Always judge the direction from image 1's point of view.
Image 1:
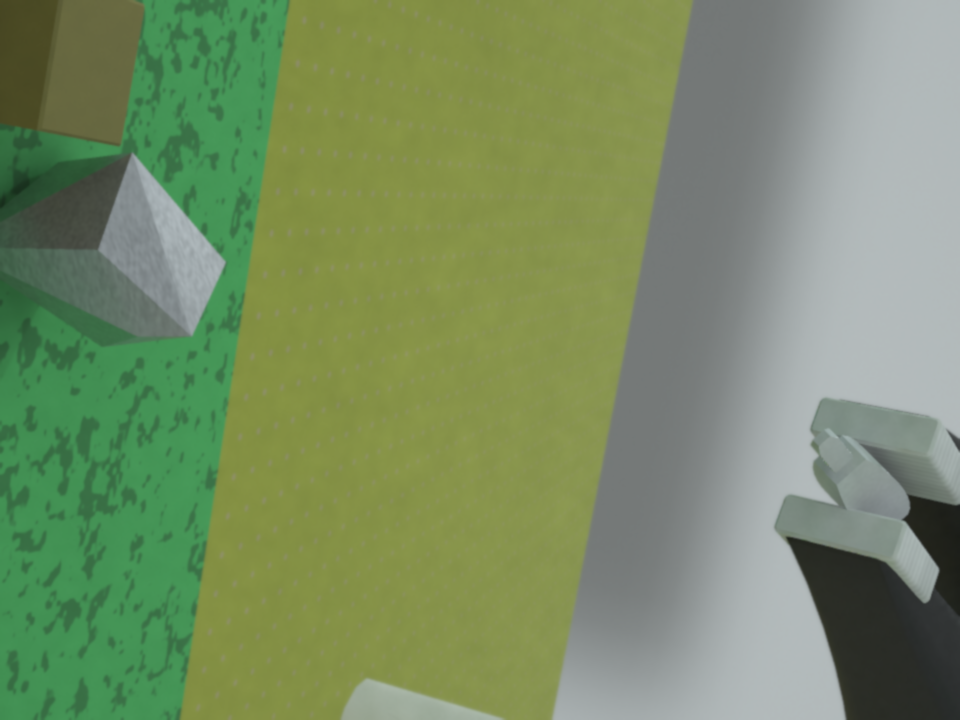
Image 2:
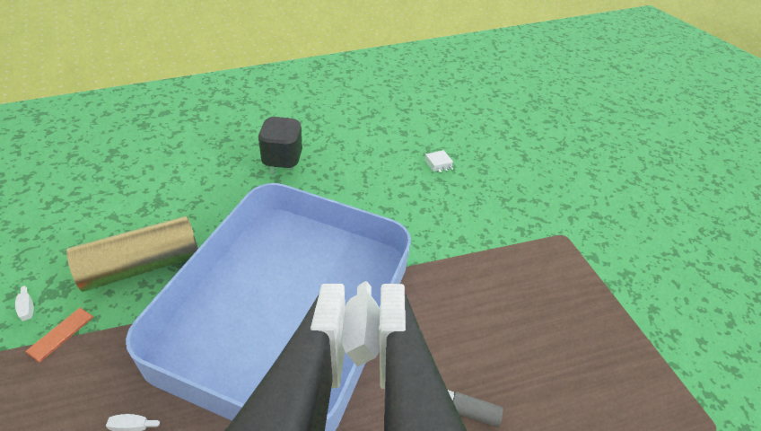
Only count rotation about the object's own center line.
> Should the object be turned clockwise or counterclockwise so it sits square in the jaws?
counterclockwise
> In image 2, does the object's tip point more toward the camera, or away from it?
away
